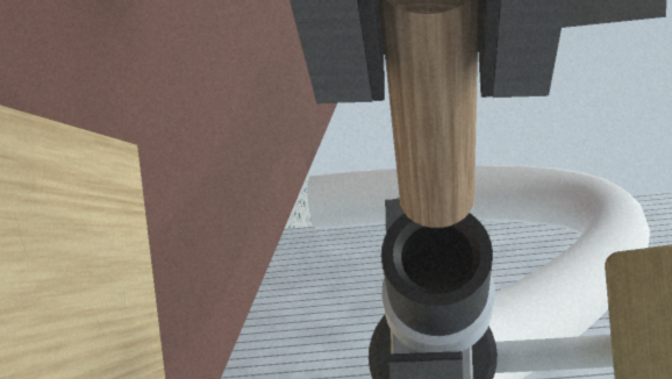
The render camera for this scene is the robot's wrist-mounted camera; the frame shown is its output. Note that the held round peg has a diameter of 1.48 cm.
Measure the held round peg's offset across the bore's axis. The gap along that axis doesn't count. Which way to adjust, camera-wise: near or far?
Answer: Near.

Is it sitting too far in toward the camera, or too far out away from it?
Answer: Too far out away from it

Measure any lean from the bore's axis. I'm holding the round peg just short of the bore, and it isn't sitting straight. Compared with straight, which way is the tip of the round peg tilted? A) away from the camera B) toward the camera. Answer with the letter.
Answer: B
